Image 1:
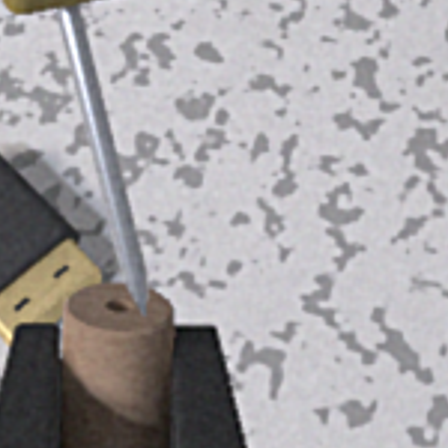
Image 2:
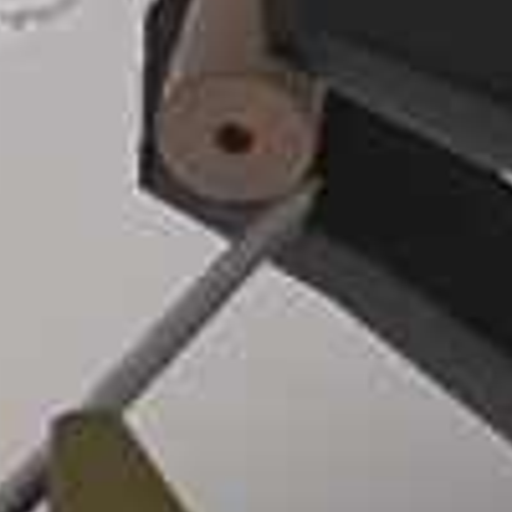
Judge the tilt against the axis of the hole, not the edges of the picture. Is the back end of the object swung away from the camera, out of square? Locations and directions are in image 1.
Yes
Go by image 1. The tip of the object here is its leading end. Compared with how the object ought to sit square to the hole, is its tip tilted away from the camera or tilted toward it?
Toward it
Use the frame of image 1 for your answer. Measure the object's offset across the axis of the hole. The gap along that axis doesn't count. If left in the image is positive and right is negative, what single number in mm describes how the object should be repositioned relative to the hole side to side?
+2.8 mm
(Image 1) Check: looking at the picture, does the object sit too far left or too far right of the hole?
Too far right
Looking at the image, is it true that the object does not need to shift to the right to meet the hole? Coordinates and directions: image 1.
Yes
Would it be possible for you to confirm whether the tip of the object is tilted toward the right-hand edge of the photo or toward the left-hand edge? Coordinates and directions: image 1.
It is tilted toward the right-hand edge.
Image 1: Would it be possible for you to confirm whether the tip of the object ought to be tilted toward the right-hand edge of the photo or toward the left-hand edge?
It ought to be tilted toward the left-hand edge.
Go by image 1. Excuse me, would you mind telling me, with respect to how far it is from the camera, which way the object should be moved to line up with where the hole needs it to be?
Farther from the camera
